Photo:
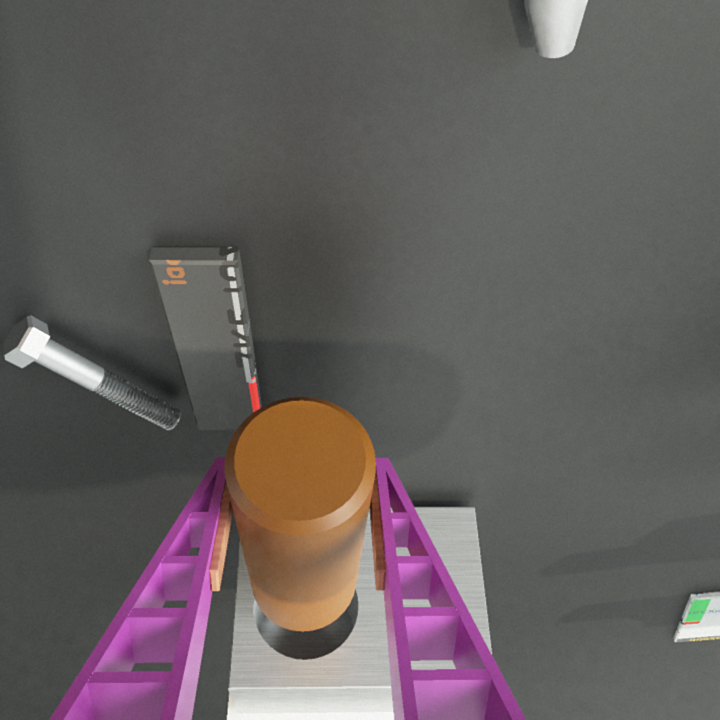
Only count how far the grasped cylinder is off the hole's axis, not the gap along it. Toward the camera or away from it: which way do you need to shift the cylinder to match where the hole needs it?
Toward
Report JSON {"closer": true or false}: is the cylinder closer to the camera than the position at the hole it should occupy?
{"closer": false}
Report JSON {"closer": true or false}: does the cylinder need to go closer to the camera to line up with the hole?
{"closer": true}
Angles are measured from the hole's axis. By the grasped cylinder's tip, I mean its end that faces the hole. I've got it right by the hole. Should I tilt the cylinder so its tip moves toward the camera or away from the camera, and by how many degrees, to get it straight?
Tip toward the camera, 4°
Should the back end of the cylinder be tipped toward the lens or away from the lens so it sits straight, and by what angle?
Away from the lens, 4°
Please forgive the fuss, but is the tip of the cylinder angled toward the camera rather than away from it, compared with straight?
No
